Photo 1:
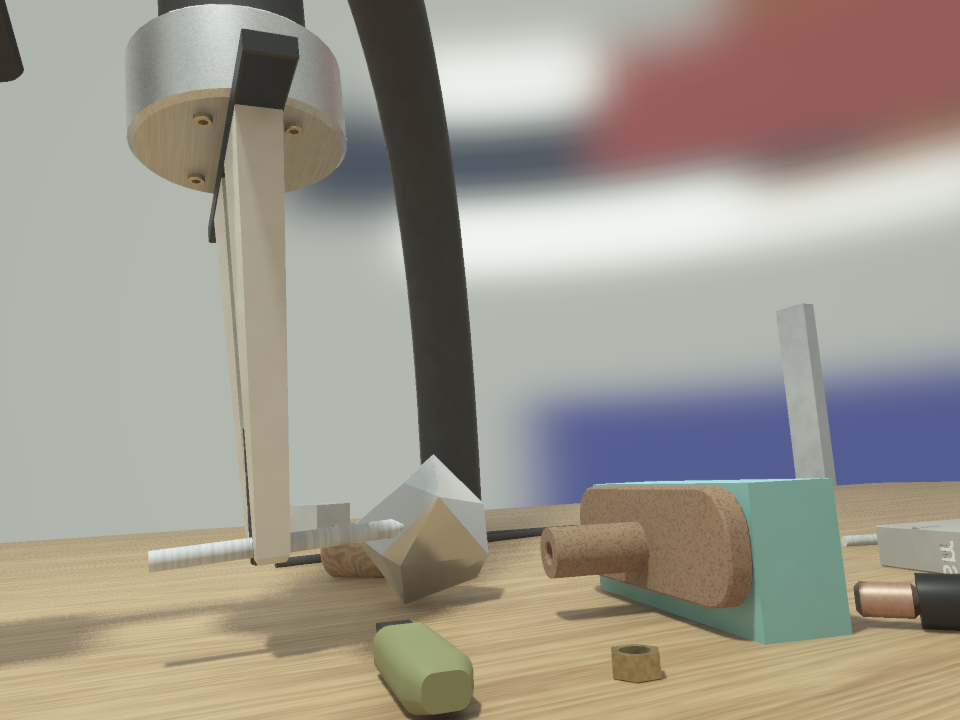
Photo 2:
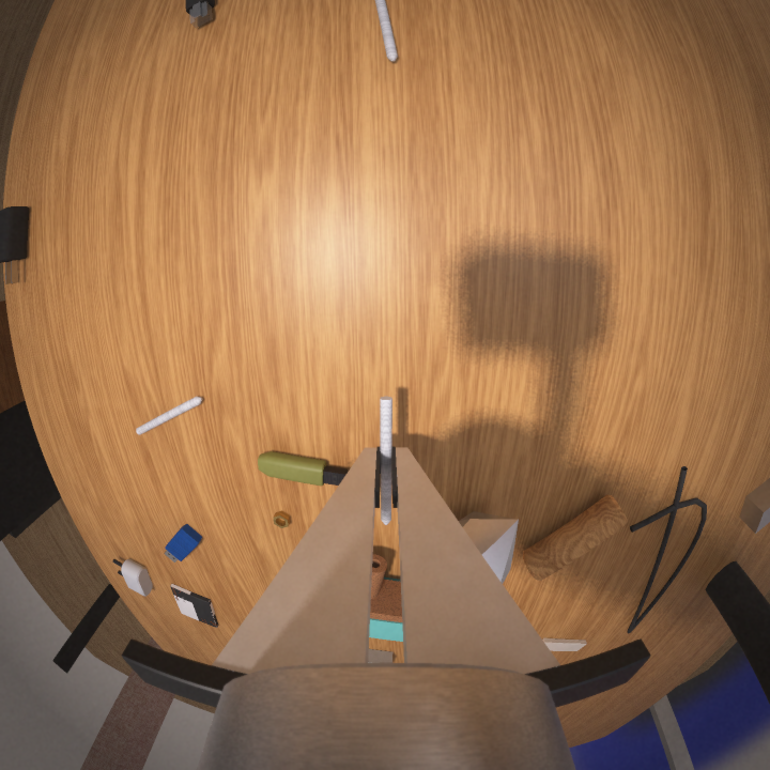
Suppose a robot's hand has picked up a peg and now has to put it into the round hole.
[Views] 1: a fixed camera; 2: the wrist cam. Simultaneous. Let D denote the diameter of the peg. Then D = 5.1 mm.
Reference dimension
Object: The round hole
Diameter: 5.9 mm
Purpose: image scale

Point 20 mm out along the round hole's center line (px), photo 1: [482, 557]
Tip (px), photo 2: [386, 523]
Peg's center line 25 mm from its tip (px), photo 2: [386, 481]
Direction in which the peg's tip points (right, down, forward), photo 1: [0.90, -0.03, 0.42]
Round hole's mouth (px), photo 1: [548, 552]
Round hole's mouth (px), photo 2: [374, 563]

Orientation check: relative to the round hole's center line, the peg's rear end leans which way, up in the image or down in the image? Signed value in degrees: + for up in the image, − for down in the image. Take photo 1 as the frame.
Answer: -4

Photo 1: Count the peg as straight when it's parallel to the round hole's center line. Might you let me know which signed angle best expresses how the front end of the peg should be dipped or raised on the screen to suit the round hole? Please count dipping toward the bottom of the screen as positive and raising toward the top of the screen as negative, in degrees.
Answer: +4°

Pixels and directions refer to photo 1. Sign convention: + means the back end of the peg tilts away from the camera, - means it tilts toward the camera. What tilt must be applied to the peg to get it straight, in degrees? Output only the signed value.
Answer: +10
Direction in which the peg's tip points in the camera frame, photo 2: [0.00, 0.97, 0.26]
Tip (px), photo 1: [402, 526]
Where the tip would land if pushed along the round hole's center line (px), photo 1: [547, 517]
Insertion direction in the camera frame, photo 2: [-0.18, 0.93, 0.32]
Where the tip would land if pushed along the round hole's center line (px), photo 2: [372, 576]
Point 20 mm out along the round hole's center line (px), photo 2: [380, 541]
